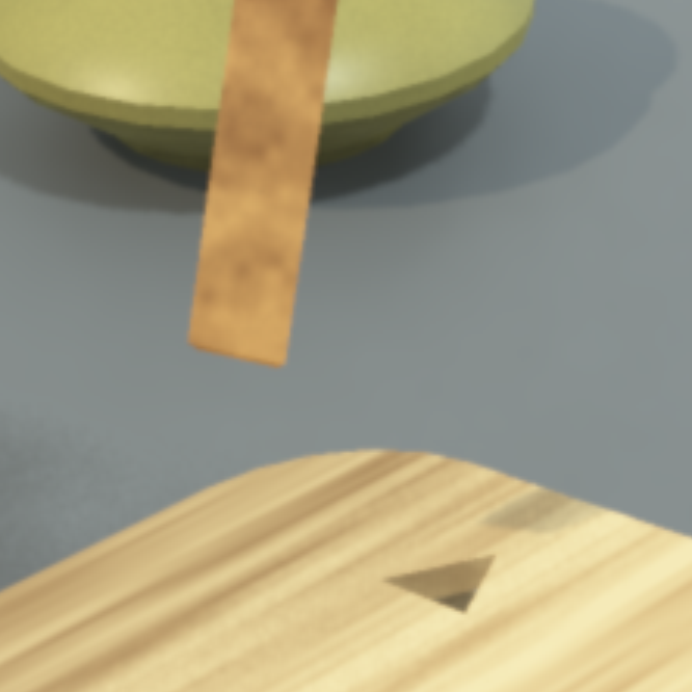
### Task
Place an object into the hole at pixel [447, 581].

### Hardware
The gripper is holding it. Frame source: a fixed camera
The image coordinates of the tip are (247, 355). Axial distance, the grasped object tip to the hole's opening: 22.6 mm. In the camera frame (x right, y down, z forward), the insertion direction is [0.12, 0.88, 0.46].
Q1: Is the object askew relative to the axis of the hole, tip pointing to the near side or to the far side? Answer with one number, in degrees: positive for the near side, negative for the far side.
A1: 11.6
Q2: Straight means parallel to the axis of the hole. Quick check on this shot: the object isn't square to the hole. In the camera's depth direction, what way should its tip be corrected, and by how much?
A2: Away from the camera, 11.6°
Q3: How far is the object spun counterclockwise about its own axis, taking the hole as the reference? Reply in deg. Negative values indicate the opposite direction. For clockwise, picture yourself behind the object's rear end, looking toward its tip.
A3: 27.0
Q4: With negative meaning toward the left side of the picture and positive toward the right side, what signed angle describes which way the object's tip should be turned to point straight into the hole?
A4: +16.8°
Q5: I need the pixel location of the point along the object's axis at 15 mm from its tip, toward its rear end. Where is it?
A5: (273, 170)
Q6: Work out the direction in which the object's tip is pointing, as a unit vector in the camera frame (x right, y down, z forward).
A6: [-0.16, 0.96, 0.25]
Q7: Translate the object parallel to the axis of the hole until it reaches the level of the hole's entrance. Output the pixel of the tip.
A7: (288, 600)
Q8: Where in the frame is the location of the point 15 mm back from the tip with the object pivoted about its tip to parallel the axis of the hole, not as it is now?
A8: (217, 178)
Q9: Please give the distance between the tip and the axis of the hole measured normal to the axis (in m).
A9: 0.0135
